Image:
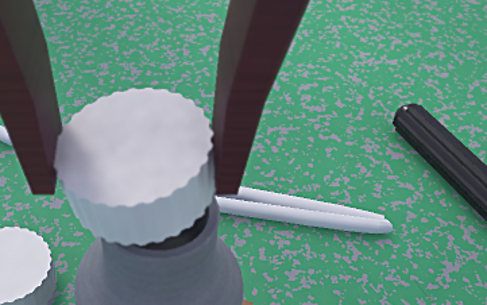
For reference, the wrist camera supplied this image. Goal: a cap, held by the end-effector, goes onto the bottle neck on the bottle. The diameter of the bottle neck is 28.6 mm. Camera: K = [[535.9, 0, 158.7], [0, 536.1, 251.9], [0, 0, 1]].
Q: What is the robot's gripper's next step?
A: Swing the cap's top 8 deg right and 3 deg away from the camera, pivoting on its leading end. Move the cap 3.7 mm right and 0.8 mm towards the camera. Then guide it straight on.

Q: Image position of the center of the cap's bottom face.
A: x=142, y=184

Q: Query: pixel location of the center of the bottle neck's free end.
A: x=159, y=210

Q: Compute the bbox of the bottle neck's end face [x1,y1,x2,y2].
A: [100, 168, 217, 257]

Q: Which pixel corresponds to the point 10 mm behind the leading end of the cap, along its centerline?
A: x=134, y=152

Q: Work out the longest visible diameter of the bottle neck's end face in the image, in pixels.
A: 117

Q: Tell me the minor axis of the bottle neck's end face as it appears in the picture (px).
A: 89

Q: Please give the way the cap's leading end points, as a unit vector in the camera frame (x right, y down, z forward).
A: [0.14, 0.54, 0.83]

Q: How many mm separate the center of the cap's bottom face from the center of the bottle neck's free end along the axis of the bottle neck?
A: 8.0 mm

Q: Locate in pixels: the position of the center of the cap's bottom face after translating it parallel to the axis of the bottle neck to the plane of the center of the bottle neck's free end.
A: x=143, y=207

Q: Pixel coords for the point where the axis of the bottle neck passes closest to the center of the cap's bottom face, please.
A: x=159, y=186
